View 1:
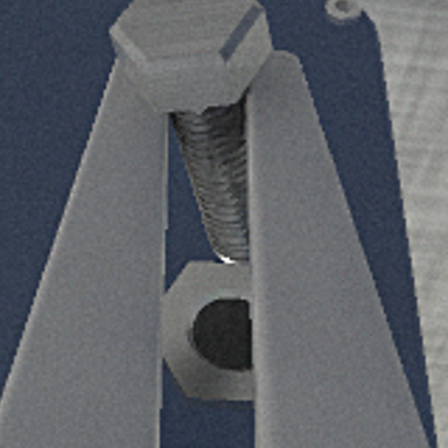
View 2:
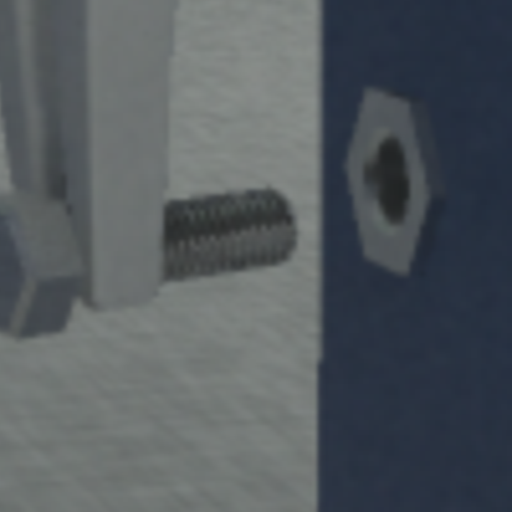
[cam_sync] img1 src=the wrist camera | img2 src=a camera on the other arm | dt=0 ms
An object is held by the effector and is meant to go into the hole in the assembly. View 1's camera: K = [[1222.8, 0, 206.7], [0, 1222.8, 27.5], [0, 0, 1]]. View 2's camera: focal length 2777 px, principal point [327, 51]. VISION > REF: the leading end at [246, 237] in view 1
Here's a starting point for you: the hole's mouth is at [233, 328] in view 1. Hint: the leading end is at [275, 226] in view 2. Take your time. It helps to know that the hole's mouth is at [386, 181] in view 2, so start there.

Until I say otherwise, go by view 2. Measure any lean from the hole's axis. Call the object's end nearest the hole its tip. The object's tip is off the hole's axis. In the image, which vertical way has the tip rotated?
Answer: Up

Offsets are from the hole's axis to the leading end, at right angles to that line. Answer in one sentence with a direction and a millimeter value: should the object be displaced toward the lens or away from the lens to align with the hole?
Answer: It should be displaced 1 mm toward the lens.

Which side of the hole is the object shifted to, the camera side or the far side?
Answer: The far side, 1 mm.

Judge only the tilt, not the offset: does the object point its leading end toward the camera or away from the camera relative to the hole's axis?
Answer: Away

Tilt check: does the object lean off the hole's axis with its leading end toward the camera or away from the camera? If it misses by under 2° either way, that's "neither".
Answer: Away
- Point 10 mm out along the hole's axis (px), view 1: [244, 277]
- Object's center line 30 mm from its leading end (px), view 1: [192, 44]
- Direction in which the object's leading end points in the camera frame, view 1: [0.19, 0.71, 0.68]
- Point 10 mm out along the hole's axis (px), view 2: [295, 187]
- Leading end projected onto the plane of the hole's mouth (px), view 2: [385, 217]
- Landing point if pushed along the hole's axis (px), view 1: [233, 300]
